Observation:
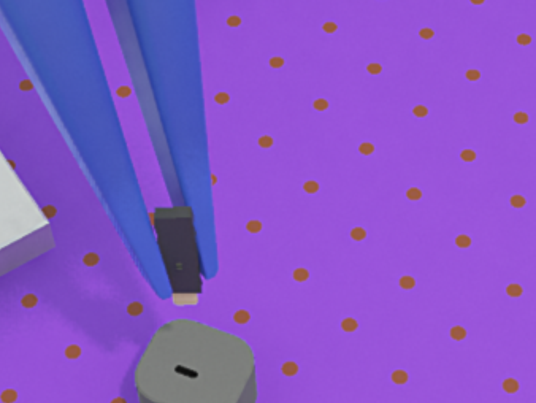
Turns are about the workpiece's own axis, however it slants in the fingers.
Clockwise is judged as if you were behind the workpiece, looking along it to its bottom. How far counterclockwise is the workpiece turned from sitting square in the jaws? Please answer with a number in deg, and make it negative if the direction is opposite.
-28

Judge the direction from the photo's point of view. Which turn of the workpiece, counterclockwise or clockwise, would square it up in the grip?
Counterclockwise
